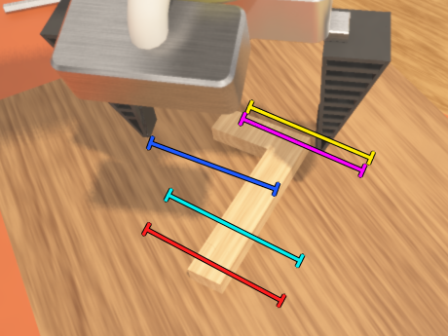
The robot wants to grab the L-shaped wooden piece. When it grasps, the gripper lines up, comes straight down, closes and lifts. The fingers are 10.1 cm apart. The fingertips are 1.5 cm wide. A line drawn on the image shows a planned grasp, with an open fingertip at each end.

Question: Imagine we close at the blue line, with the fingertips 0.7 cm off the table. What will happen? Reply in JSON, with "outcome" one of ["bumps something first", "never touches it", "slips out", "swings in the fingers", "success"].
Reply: {"outcome": "bumps something first"}
